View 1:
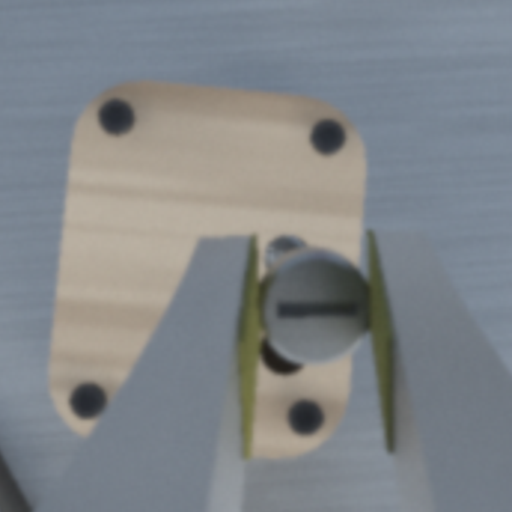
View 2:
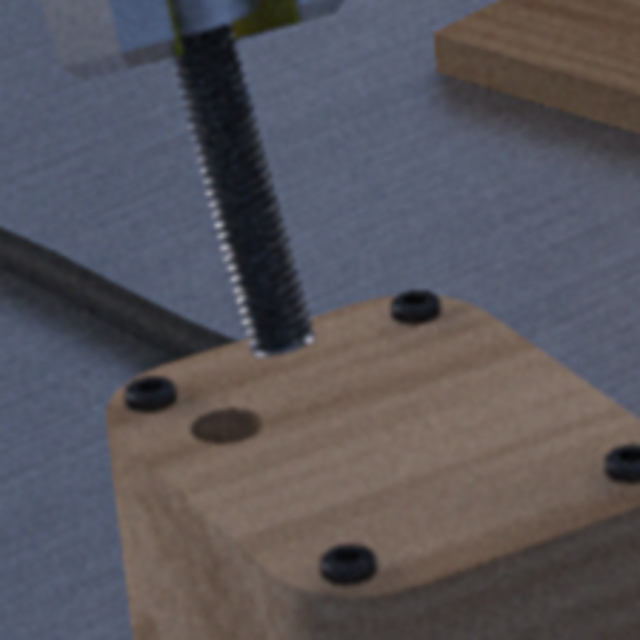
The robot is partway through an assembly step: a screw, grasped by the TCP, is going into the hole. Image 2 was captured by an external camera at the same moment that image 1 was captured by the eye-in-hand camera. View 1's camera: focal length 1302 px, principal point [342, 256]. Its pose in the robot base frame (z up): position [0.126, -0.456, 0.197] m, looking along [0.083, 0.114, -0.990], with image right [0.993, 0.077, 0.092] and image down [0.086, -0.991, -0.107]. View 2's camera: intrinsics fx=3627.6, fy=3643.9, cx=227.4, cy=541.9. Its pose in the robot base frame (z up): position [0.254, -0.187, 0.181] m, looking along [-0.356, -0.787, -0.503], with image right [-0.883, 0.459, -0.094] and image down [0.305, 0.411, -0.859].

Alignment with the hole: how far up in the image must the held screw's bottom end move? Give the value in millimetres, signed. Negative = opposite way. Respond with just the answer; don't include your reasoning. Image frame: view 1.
-11.0

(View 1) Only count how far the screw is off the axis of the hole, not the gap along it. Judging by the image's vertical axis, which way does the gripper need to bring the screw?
Down

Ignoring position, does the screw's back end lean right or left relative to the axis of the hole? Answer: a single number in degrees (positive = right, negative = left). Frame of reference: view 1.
2

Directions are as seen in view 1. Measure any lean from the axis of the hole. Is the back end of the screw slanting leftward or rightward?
It slants rightward.

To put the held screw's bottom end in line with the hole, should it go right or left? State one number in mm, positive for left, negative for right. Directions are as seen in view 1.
-0.4

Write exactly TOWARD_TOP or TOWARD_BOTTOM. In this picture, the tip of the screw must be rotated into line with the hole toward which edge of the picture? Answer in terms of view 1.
TOWARD_BOTTOM
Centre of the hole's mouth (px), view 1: [284, 350]
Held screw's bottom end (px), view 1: [287, 257]
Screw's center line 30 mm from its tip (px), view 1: [313, 303]
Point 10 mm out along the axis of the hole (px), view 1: [288, 347]
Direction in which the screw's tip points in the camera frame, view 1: [-0.13, -0.15, 0.98]
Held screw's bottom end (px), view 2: [283, 346]
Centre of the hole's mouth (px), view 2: [226, 426]
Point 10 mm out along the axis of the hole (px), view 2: [216, 327]
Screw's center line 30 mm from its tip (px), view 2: [193, 11]
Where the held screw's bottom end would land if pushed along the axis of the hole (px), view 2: [295, 470]
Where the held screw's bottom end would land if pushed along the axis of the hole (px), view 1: [282, 267]
